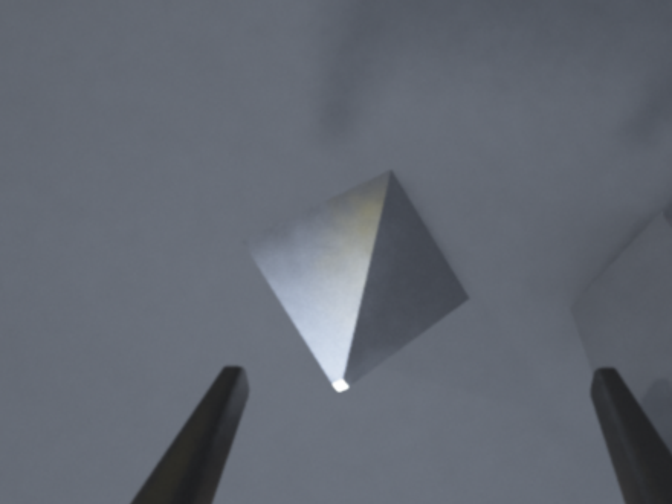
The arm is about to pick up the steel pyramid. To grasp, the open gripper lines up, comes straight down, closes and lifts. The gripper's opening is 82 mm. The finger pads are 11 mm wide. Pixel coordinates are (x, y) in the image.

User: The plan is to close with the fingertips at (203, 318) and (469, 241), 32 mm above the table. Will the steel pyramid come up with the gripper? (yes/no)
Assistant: no
